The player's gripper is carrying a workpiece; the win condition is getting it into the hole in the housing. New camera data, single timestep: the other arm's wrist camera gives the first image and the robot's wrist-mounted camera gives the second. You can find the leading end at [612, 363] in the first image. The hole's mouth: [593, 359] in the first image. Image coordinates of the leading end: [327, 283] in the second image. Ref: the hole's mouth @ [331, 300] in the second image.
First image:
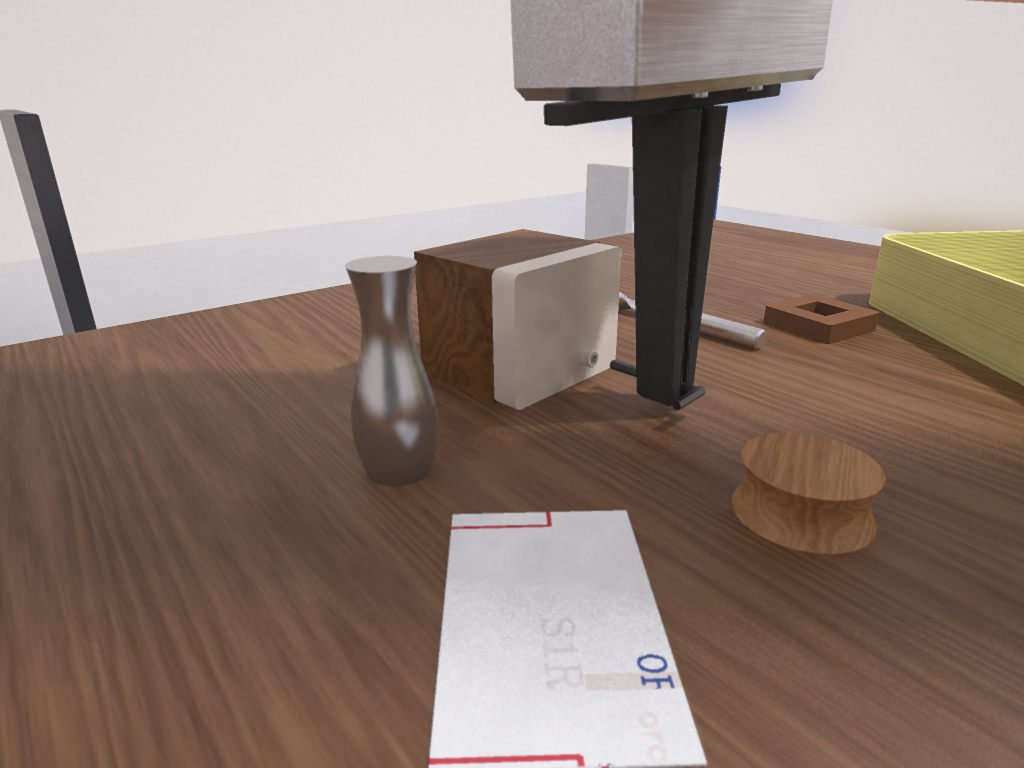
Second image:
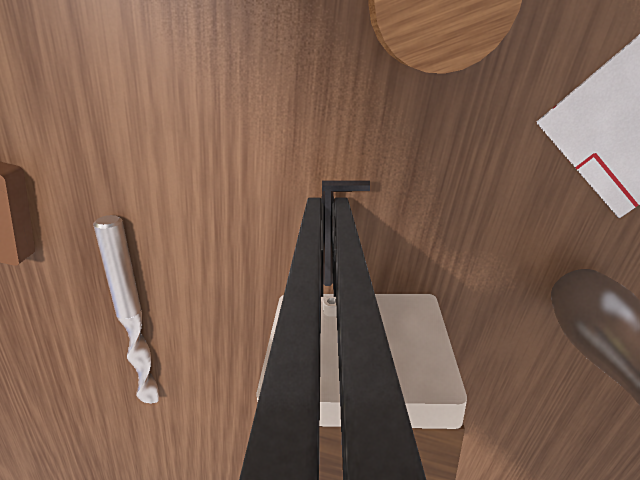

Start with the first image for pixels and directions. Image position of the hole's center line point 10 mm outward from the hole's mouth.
[612, 365]
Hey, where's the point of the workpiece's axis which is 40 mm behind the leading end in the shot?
[691, 390]
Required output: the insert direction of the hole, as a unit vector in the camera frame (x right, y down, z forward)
[-0.72, -0.27, 0.64]
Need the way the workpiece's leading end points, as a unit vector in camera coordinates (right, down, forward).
[-0.69, -0.28, 0.66]
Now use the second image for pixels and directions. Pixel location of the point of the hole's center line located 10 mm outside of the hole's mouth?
[331, 281]
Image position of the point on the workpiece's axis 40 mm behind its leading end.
[327, 193]
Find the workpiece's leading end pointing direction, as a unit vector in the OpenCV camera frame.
[0.00, 0.88, 0.48]
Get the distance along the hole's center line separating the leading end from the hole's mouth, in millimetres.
8.8 mm
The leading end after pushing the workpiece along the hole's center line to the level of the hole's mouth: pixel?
[328, 300]
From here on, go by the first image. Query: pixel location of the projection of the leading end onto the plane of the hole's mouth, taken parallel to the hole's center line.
[595, 359]
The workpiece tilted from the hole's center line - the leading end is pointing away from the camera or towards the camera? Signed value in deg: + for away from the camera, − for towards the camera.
+2
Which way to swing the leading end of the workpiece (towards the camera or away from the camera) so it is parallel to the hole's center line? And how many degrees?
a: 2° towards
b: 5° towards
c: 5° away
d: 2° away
a
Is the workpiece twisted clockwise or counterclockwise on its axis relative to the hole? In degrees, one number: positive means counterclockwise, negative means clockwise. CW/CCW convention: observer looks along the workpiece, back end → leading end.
+3
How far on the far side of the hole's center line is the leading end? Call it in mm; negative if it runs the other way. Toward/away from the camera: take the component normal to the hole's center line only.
+1.4
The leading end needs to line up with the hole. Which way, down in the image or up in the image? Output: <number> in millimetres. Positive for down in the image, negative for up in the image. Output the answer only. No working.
+0.5
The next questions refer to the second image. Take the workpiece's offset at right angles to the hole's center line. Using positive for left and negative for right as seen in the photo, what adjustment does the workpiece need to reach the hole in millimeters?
-1.4 mm
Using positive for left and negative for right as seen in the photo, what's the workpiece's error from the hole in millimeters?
+1.4 mm
